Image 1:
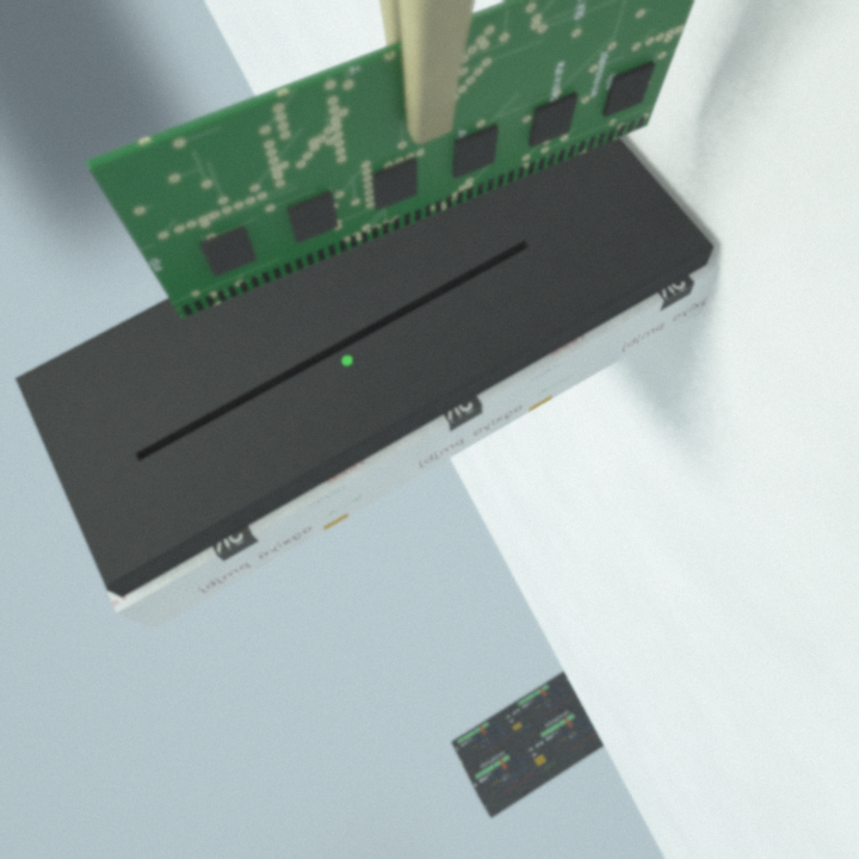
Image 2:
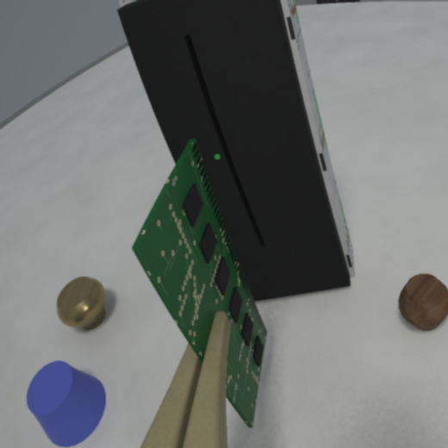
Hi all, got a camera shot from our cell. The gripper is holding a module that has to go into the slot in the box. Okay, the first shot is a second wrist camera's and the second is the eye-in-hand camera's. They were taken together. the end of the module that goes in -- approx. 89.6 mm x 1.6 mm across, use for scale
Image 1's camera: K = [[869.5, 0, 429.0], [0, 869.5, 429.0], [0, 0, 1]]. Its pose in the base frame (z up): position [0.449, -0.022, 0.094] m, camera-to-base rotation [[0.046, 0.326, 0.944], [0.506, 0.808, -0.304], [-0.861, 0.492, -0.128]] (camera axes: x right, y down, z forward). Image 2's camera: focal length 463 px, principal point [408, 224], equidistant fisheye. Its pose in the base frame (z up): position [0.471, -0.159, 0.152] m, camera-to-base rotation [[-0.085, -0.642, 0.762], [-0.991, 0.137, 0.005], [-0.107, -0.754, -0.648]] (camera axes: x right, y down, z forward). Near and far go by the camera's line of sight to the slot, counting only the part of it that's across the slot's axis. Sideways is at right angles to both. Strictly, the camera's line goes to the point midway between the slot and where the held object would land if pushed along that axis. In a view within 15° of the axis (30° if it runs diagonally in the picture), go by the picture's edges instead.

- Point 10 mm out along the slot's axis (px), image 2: [221, 169]
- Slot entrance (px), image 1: [338, 346]
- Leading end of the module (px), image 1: [422, 215]
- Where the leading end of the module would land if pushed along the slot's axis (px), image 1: [433, 297]
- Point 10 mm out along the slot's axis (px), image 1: [329, 322]
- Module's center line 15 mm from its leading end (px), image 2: [223, 288]
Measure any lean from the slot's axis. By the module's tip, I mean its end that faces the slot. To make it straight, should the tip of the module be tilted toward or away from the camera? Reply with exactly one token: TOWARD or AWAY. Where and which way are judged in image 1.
TOWARD
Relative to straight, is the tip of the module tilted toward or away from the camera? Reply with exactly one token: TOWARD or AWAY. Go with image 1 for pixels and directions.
AWAY
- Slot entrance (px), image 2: [227, 154]
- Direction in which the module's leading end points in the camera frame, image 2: [-0.05, -0.67, 0.74]
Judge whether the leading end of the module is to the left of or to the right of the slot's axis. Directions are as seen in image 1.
Right
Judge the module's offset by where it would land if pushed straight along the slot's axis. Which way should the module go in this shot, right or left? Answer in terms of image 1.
It should go left.
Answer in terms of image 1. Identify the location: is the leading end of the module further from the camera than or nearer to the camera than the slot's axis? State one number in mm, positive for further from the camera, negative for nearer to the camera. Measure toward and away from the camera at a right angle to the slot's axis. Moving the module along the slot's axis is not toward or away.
5.8
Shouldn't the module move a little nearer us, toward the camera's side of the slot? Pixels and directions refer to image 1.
Yes
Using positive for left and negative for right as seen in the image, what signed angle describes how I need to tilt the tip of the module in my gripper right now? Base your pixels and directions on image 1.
-3°
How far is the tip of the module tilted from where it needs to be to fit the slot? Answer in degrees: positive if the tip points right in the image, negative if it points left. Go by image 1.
-3°
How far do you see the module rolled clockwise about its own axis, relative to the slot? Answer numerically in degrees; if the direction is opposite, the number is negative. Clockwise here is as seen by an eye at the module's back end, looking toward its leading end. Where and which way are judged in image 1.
5
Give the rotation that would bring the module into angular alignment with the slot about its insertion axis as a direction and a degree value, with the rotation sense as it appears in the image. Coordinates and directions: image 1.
anticlockwise 5 deg
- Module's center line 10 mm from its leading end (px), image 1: [421, 182]
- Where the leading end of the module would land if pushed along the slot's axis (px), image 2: [244, 203]
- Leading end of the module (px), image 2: [233, 253]
